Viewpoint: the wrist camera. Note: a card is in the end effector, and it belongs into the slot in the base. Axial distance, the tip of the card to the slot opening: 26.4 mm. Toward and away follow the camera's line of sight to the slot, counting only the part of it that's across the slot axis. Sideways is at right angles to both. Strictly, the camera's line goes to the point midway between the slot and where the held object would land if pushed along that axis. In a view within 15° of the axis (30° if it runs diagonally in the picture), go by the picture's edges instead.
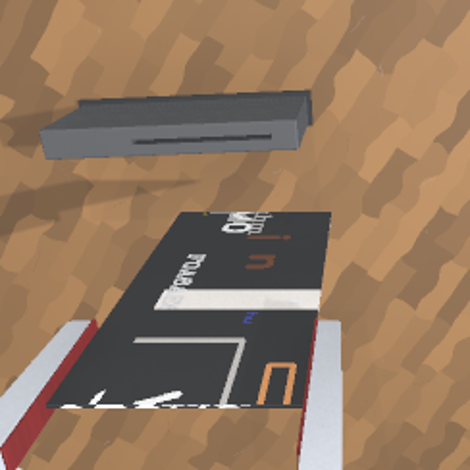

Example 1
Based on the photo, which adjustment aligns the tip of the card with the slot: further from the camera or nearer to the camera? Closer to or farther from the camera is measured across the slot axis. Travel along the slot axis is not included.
Nearer

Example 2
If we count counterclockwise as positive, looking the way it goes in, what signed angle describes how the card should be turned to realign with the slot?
3°

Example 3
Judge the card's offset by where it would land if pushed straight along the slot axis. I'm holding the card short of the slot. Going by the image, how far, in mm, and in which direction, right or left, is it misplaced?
31.3 mm, right

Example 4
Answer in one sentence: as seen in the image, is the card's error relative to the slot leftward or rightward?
Its error is rightward.

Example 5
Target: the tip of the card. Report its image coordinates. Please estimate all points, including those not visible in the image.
(256, 213)

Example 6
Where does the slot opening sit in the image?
(201, 139)

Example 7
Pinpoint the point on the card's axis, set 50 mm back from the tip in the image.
(219, 299)

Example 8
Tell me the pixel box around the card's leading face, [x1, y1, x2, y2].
[184, 211, 327, 214]

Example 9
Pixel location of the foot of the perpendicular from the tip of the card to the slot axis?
(179, 165)

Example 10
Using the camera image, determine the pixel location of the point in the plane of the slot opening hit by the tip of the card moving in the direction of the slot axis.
(269, 182)
